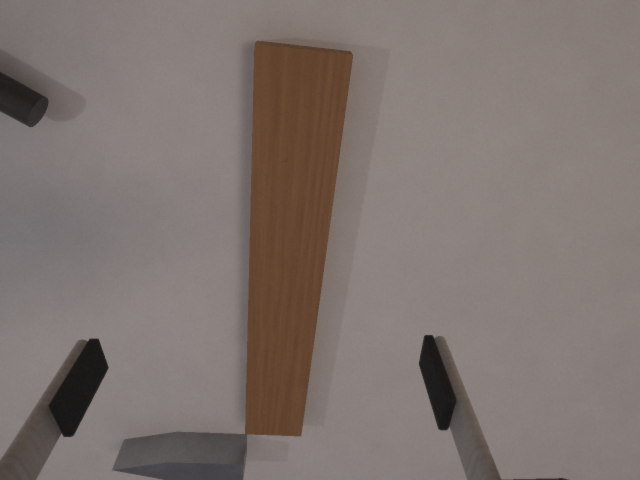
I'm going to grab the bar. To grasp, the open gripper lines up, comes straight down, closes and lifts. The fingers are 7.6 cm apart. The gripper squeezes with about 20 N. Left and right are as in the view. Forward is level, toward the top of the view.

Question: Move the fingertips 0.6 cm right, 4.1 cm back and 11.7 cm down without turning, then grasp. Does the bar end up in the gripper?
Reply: No.

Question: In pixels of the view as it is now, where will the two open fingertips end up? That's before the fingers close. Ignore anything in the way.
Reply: (227, 241) and (370, 241)

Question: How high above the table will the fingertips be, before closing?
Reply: 2.2 cm

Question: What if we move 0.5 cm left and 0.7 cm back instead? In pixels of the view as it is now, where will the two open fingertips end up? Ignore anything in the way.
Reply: (90, 372) and (397, 368)

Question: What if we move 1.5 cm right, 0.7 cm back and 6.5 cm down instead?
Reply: (220, 236) and (417, 235)
